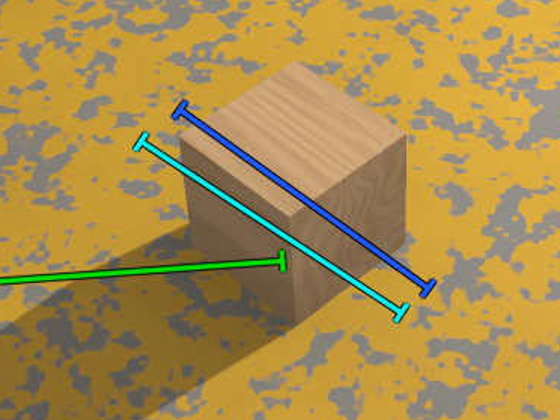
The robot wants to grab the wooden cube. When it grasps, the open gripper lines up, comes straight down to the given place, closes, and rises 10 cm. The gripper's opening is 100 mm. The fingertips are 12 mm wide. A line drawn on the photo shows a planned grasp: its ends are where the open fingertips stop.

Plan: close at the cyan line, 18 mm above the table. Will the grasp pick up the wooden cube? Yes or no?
Yes
